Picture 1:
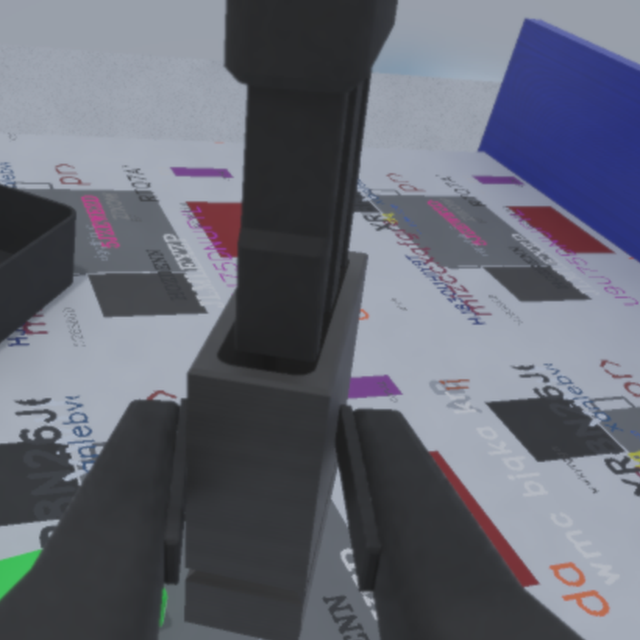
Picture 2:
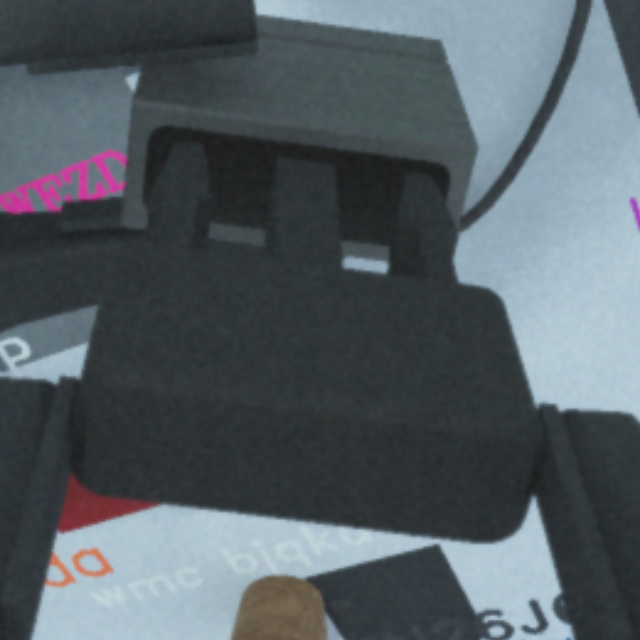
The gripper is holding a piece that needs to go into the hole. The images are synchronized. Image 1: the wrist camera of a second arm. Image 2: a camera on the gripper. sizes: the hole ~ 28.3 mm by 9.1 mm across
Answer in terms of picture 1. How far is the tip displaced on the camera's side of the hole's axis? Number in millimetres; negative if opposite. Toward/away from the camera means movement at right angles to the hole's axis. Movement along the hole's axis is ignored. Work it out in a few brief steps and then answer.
Picture 1: tip at [296, 300], hole at [290, 302]
Picture 2: tip at [298, 195], hole at [295, 189]
Let g be the gap along the axis, d the offset away from picture 1's camera, and s the offset to the right in picture 1
s ≈ 0.6 mm
In picture 1 it looks 0.3 mm out along the axis: 0.9 g + 0.43 d = 0.3
In picture 2 it looks 0.3 mm across the axis (right is positive): 1.0 d - 0.04 s = 0.3
Solving: g = 0.2 mm, d = 0.3 mm
Answer: -0.3
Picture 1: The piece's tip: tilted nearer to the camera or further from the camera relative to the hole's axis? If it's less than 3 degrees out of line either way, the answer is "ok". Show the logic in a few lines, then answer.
If it were straight, the piece would be seen about 64° from end-on
It's seen about 64° from end-on
Its rear end leans 64 - 64 = 0°
Answer: ok
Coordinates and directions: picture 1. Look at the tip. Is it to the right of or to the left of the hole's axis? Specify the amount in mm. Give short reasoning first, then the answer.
Tip at [296, 300], hole at [290, 302]
Gap along the axis ≈ 0.2 mm
Pushed straight in, it lands at [296, 301]
Its miss has a component of 5.9 px to the right
Scale that way ≈ 9.79 px/mm
Offset = 5.9 / 9.79 = 0.6 mm
Answer: Right, 0.6 mm
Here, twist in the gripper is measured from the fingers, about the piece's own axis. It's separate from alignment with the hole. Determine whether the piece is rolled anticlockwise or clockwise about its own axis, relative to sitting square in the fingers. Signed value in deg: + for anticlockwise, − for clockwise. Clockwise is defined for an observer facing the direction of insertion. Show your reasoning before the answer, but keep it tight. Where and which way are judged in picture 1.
Across its tip, its midline runs from [260, 294] to [333, 305]
Square in the fingers, that would run from [260, 296] to [333, 303]
So it's rolled about 5° clockwise
Answer: -5
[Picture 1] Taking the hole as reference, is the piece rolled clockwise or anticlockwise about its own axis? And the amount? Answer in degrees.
0 degrees
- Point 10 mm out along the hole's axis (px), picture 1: [299, 207]
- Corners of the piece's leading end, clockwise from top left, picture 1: [282, 251], [347, 260], [315, 362], [233, 349]
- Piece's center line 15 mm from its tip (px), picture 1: [310, 151]
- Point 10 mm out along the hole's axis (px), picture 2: [296, 235]
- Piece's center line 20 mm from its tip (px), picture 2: [301, 297]
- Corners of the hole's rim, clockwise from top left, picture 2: [149, 122], [455, 164], [433, 252], [140, 213]
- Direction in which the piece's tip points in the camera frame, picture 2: [0.04, -0.54, 0.84]
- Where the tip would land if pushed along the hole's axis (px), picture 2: [298, 195]
